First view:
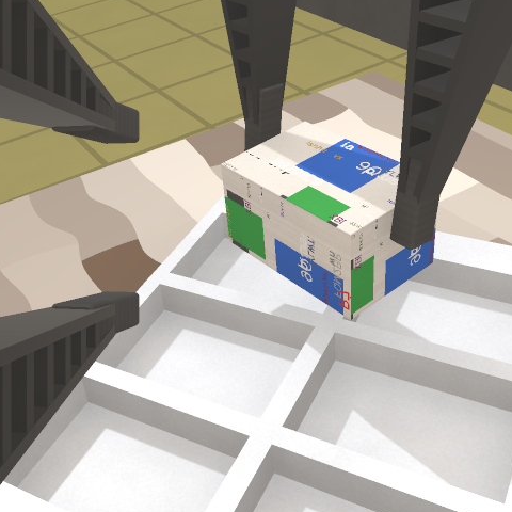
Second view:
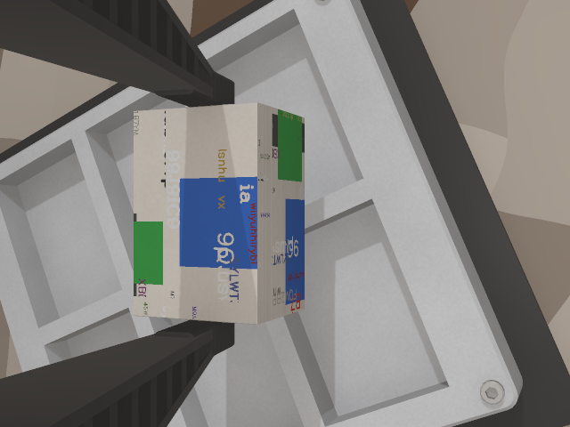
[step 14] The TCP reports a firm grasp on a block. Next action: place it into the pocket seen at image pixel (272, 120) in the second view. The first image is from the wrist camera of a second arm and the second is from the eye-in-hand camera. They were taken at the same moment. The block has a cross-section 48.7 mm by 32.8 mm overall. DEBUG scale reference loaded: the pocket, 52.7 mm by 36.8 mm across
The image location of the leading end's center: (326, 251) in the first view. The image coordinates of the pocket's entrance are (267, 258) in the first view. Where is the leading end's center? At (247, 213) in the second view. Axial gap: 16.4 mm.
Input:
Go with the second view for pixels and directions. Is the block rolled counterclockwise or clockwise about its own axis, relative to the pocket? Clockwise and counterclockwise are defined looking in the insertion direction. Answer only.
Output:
Clockwise

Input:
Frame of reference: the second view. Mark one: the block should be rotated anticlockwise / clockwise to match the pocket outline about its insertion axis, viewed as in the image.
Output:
anticlockwise

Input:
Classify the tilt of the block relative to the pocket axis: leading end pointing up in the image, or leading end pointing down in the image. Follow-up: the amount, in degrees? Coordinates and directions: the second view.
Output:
0.6° up

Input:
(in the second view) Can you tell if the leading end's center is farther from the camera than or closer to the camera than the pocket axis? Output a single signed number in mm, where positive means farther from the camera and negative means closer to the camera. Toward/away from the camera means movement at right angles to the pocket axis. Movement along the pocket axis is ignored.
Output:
-5
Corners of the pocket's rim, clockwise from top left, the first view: (221, 212), (364, 243), (322, 313), (169, 272)
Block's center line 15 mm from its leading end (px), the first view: (326, 209)
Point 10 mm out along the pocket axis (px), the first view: (265, 233)
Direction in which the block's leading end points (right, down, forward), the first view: [0.12, 0.81, 0.57]
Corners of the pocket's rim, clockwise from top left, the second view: (190, 69), (293, 8), (363, 178), (250, 230)
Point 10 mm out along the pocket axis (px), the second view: (257, 115)
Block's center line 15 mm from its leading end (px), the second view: (219, 213)
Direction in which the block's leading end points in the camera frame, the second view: [0.40, 0.00, 0.91]
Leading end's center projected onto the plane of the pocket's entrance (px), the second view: (272, 214)
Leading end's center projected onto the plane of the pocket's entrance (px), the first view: (327, 295)
